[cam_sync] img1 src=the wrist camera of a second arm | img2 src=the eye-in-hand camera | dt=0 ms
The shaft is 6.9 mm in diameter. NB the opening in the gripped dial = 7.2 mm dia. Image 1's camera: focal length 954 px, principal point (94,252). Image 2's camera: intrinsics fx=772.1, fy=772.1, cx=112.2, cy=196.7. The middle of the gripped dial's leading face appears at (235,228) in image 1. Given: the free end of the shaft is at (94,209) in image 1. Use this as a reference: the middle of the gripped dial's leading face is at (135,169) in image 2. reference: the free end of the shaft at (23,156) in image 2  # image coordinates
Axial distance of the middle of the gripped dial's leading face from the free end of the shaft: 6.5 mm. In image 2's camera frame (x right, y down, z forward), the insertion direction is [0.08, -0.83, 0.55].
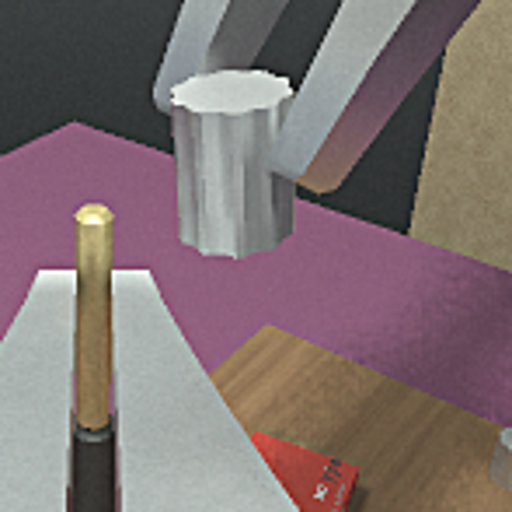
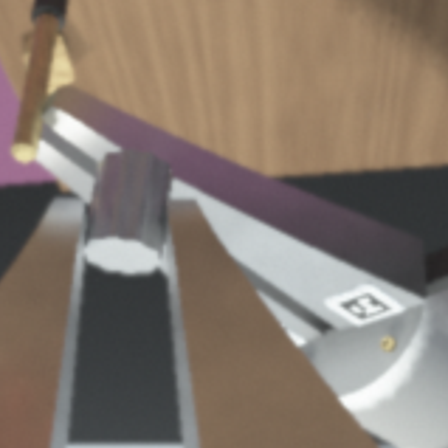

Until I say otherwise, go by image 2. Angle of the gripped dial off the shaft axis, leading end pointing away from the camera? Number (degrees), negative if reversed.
-5
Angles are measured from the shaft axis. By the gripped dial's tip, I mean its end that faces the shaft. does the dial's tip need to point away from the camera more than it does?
yes
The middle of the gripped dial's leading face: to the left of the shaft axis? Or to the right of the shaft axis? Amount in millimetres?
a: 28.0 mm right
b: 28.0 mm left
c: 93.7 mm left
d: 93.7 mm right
a
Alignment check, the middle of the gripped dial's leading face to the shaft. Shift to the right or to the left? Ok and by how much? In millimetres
28.0 mm left
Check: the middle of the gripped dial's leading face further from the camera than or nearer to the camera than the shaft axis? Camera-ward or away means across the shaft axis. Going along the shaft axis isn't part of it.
Nearer
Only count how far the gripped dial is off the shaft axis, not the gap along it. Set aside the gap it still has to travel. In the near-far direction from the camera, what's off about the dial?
It's too near the camera.
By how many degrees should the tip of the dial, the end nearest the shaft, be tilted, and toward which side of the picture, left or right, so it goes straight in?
4° to the left
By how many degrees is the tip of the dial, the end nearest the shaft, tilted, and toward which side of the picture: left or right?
4° to the right
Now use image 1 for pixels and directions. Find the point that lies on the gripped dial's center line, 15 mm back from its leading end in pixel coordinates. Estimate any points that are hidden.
(232,142)
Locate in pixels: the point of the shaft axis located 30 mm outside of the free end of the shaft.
(95,48)
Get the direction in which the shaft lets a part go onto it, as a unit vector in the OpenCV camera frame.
[0.00, 0.87, 0.50]
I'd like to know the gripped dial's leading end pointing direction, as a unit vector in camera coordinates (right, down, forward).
[0.10, 0.87, 0.49]
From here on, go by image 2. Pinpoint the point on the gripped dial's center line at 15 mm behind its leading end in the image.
(126,224)
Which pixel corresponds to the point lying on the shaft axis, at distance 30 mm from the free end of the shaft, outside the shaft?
(5,258)
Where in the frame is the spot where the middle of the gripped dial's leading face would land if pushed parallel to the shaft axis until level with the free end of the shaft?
(137,148)
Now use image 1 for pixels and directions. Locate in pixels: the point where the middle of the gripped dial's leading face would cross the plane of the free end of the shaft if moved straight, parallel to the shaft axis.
(232,263)
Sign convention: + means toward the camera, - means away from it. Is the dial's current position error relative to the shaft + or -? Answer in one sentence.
The error is +.
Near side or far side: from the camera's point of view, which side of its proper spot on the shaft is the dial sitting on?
Near side
